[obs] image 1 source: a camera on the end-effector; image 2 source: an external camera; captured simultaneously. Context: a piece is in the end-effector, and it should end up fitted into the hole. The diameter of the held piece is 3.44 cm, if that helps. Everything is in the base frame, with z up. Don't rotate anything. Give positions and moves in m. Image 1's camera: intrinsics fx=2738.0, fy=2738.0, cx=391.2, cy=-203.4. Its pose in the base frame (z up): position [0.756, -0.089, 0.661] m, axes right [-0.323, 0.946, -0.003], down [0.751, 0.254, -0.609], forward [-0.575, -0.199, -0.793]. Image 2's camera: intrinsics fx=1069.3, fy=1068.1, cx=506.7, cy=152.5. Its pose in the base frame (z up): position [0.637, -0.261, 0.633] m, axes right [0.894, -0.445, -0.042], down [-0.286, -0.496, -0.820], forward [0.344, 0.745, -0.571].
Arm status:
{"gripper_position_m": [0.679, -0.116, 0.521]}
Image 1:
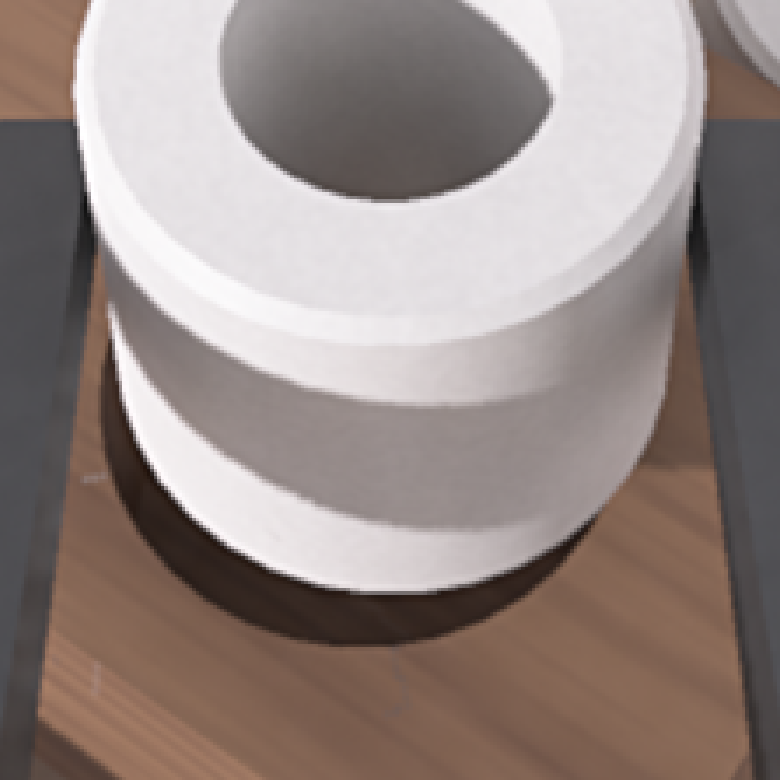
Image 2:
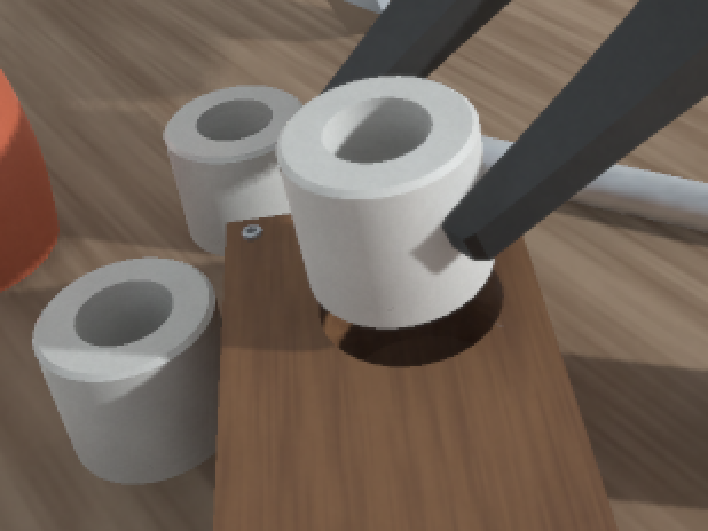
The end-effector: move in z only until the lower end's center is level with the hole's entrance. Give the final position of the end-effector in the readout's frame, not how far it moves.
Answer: [0.679, -0.116, 0.512]
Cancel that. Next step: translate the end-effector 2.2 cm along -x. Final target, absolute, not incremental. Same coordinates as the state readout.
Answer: [0.657, -0.116, 0.521]
